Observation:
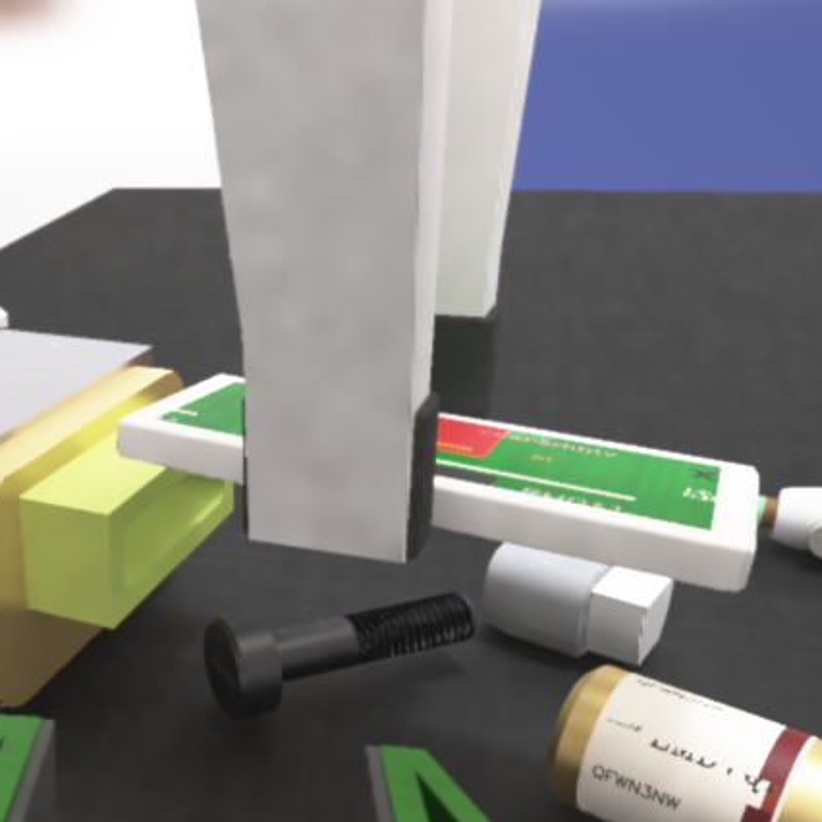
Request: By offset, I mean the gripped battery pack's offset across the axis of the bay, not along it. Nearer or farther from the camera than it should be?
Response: nearer

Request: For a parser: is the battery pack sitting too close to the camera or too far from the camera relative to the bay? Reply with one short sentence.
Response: It is too close to the camera.

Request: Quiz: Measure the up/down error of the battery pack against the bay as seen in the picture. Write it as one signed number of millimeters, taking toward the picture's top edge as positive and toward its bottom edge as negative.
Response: +17.0 mm

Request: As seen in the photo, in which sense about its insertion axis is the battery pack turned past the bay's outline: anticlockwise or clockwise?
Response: clockwise

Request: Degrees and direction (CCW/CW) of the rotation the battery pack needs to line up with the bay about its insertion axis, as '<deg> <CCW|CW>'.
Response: 5 CCW

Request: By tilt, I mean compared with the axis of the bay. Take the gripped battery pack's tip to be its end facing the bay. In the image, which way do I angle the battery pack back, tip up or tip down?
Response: Tip down

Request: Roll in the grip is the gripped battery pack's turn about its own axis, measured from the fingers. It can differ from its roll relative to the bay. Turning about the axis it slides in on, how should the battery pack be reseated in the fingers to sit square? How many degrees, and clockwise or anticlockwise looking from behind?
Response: 5 degrees anticlockwise

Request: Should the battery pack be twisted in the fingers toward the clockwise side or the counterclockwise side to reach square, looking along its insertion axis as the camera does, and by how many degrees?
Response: the counterclockwise side, 5 degrees

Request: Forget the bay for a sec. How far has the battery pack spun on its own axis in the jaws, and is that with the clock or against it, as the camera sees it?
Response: 5 degrees with the clock
